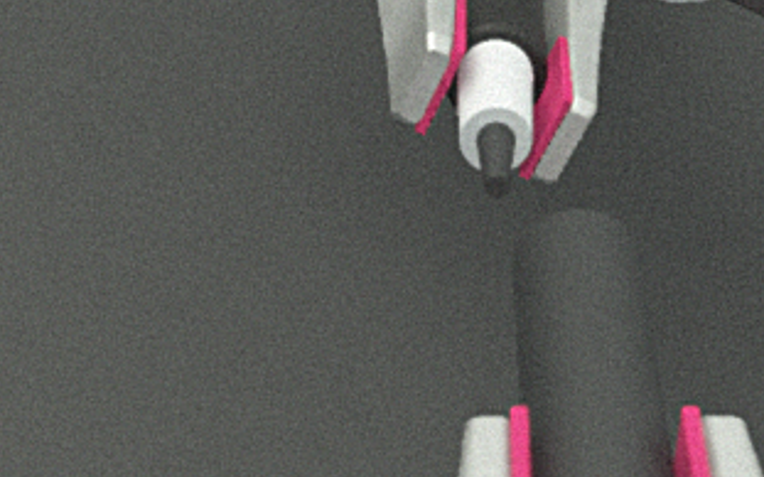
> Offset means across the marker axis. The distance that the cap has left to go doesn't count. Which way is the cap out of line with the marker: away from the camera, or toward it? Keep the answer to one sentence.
It is out of line toward the camera.

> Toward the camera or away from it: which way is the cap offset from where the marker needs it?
Toward

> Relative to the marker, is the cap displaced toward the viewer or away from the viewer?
Toward the viewer

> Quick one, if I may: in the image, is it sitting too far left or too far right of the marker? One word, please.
right

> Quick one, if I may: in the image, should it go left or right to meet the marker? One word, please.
left

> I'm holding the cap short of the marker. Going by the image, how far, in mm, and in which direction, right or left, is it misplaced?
7.6 mm, right
